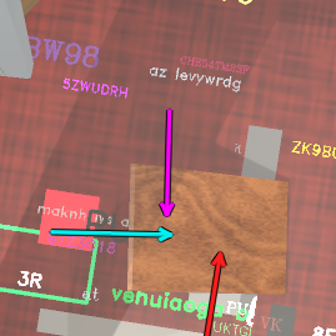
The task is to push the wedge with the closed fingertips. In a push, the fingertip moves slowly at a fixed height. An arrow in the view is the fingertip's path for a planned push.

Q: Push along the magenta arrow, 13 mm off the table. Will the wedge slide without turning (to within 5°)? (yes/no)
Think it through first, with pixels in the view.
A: The push goes from [169, 110] to [166, 214].
In the view, it goes mostly down.
The center of mass is at [191, 233].
The push's line passes left of the center of mass.
Pushing down, left of the center of mass, turns it counterclockwise.
Answer: no
